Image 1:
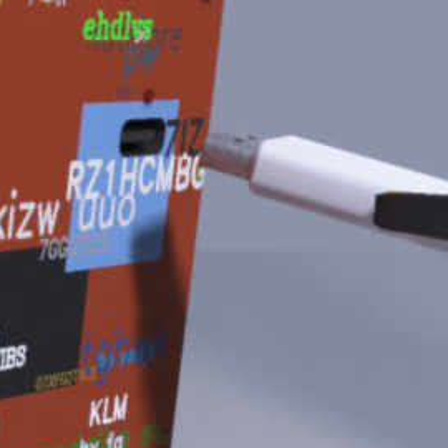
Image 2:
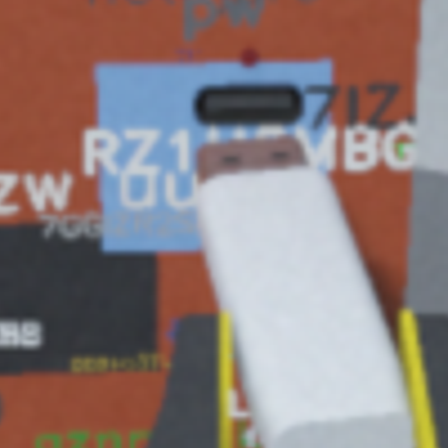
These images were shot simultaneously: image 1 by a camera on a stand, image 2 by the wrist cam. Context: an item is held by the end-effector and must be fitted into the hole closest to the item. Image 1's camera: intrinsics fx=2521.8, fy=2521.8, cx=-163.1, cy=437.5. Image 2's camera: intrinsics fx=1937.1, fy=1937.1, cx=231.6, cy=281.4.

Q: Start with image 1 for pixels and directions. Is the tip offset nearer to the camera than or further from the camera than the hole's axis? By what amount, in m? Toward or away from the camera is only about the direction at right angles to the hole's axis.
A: 0.0008 m nearer
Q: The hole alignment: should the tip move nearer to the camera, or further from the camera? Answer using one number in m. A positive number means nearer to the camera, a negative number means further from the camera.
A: -0.0008
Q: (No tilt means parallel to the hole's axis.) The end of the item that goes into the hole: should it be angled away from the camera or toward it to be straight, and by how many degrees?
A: Away from the camera, 8.5°
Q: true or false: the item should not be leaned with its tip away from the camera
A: false
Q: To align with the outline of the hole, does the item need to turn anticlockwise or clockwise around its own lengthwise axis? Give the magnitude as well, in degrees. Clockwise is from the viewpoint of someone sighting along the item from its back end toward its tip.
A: 0.0°
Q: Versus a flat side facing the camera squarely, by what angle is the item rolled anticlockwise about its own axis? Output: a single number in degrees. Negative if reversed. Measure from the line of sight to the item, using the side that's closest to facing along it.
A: 9.7
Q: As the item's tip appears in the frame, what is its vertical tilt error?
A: Tip tilted up
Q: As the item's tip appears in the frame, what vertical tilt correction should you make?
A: Tip tilted down
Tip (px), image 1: (216, 147)
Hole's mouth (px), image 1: (142, 137)
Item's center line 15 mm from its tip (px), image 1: (327, 181)
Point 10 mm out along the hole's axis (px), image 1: (211, 148)
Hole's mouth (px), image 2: (249, 105)
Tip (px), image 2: (247, 155)
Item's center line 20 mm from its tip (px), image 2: (291, 287)
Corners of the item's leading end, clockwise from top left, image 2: (193, 141), (302, 131), (301, 168), (193, 178)
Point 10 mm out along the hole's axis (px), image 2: (255, 151)
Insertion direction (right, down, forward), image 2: [-0.05, -0.51, 0.86]
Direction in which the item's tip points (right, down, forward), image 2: [-0.18, -0.62, 0.76]
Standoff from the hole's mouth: 0.0111 m
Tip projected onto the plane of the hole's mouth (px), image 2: (241, 103)
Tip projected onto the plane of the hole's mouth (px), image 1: (139, 135)
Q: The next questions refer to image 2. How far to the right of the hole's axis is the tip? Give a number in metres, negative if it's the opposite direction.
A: -0.0007
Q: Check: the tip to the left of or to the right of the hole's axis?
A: Left
